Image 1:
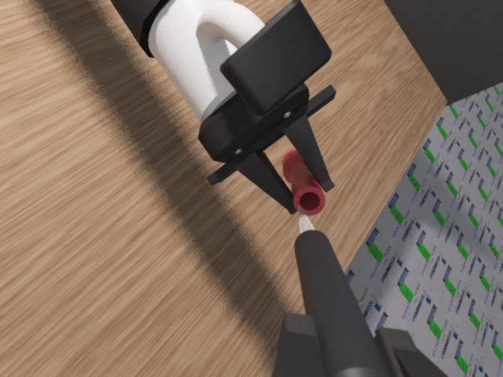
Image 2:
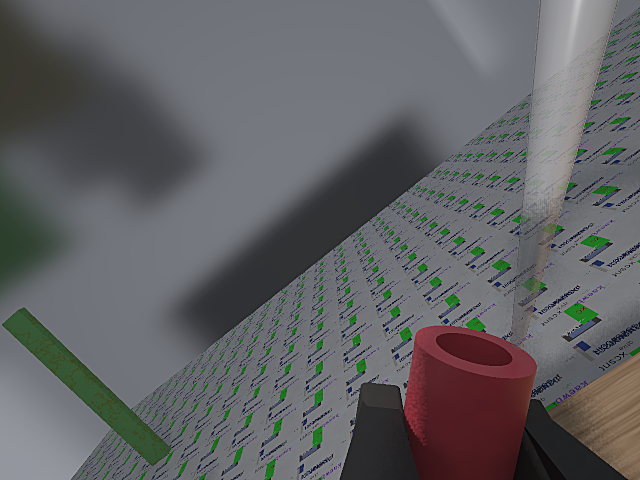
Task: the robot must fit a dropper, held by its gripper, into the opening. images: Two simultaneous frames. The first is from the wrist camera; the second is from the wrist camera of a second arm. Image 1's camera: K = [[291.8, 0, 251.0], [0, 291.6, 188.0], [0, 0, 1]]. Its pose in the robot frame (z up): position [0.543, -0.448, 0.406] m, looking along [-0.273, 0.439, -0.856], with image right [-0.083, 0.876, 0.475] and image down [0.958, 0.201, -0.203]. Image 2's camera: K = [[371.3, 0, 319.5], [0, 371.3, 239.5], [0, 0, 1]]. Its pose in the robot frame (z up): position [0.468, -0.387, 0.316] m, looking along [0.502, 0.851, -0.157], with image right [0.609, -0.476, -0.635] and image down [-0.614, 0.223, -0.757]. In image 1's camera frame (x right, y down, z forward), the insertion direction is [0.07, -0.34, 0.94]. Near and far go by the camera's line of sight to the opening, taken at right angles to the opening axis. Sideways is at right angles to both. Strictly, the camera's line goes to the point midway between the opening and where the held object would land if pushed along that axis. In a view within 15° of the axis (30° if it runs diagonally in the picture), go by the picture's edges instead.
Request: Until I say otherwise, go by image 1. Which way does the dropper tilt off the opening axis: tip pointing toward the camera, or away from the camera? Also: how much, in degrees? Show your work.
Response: If it were straight, the dropper would be seen about 24° from end-on
It's seen about 18° from end-on
Its tail end leans 24 - 18 = 6° toward the camera, so its tip points away from the camera
So: Away, 6°

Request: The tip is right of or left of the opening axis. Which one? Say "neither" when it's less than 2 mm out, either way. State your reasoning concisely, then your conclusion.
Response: Tip at [299, 206], opening at [309, 201]
Gap along the axis ≈ 1.5 mm
Pushed straight in, it lands at [299, 205]
Its miss has a component of 10.9 px left
Scale that way ≈ 1.77 px/mm
Offset = 10.9 / 1.77 = 6.2 mm
So: Left

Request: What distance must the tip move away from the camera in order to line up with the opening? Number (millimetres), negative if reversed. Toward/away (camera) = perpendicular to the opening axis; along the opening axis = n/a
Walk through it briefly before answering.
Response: Image 1: tip at [299, 206], opening at [309, 201]
Image 2: tip at [516, 346], opening at [472, 348]
Let g be the gap along the axis, d the offset away from image 1's camera, and s the offset to the right in image 1
s ≈ -6.1 mm
In image 1 it looks 1.4 mm out along the axis: 0.39 g + 0.92 d + 0.04 s = 1.4
In image 2 it looks 1.9 mm out along the axis: 0.93 g + 0.36 d - 0.02 s = 1.9
Solving: g = 1.5 mm, d = 1.2 mm
So: -1.2

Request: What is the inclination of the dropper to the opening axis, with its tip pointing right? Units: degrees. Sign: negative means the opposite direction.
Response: -2
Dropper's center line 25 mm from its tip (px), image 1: [304, 222]
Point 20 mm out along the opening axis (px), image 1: [314, 216]
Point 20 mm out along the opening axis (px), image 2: [495, 224]
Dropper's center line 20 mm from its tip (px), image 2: [538, 220]
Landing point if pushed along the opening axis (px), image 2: [514, 355]

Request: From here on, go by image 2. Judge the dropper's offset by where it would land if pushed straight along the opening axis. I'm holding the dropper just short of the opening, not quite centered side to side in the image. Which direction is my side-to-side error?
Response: Rightward.

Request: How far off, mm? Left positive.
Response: -6.0 mm

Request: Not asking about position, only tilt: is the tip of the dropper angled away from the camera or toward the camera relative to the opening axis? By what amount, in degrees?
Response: Away, 6°

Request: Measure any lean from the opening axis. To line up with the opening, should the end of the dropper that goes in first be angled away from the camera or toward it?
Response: toward
